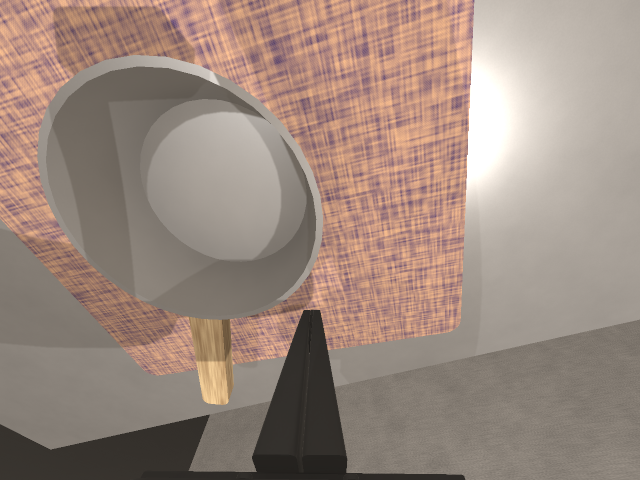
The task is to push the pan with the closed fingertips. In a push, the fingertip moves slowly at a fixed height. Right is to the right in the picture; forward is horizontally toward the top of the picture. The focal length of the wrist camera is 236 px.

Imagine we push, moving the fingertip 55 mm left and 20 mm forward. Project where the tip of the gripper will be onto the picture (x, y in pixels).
(226, 290)

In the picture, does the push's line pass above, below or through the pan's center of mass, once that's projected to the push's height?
Below it

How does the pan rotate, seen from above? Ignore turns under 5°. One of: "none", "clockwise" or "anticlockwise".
clockwise

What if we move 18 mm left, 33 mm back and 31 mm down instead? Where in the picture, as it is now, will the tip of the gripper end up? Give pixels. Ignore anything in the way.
(294, 315)

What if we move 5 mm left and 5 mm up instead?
(304, 319)
